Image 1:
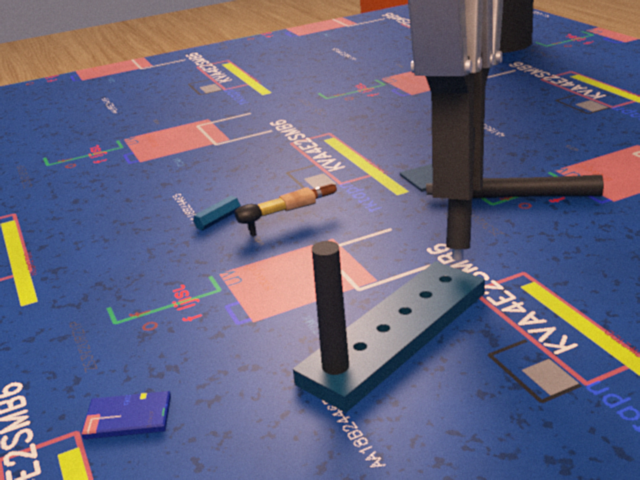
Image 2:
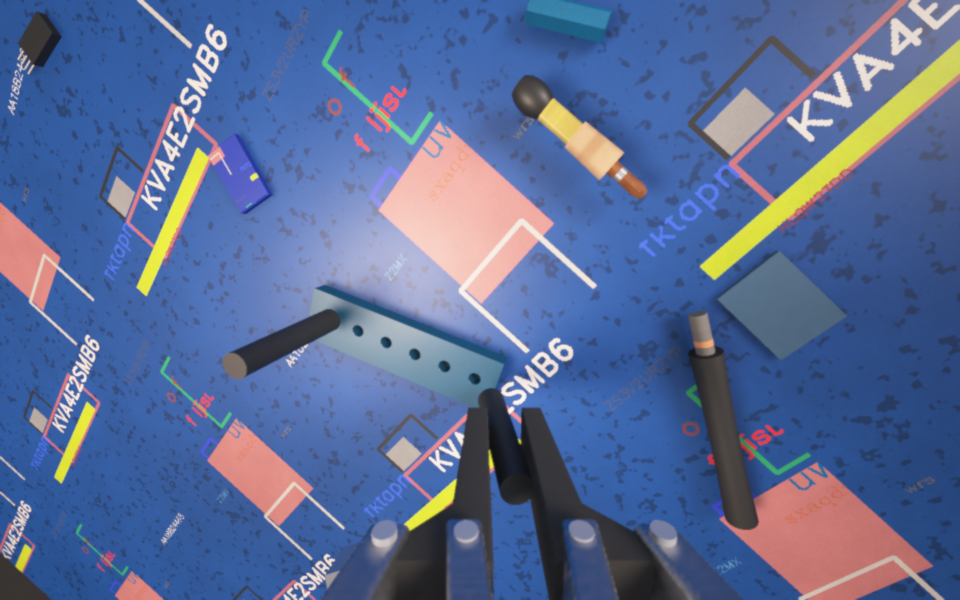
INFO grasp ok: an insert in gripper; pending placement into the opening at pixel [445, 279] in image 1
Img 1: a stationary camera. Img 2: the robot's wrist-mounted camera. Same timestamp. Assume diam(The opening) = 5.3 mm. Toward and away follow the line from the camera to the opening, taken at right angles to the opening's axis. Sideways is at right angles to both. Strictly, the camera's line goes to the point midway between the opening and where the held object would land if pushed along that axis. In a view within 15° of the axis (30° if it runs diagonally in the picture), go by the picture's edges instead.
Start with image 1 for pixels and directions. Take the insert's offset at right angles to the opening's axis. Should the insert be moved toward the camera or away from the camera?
toward the camera
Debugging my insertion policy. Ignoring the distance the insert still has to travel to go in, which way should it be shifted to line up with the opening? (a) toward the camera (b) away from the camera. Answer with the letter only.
a
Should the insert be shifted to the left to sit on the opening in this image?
Yes
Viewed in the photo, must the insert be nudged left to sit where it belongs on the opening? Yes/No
Yes
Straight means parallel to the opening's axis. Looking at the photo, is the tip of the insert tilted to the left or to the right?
To the left.
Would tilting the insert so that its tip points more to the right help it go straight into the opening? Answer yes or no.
yes
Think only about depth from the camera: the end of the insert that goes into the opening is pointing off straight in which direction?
Toward the camera
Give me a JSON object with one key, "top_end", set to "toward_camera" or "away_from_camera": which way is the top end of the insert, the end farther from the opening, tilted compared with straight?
{"top_end": "away_from_camera"}
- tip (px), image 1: (457, 259)
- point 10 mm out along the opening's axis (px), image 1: (445, 258)
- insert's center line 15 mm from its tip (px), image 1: (459, 224)
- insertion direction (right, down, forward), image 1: [0.08, 0.86, 0.50]
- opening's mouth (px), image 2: (474, 378)
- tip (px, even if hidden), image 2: (488, 394)
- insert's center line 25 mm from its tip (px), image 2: (498, 427)
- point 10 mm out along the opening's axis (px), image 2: (468, 390)
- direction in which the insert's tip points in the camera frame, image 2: [-0.11, -0.20, 0.97]
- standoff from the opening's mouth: 6 mm
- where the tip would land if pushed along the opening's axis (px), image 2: (491, 387)
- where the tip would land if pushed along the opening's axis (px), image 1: (457, 270)
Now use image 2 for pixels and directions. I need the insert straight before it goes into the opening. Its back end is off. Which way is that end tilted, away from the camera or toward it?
Toward the camera.
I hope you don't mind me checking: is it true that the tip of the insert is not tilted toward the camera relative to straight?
Yes
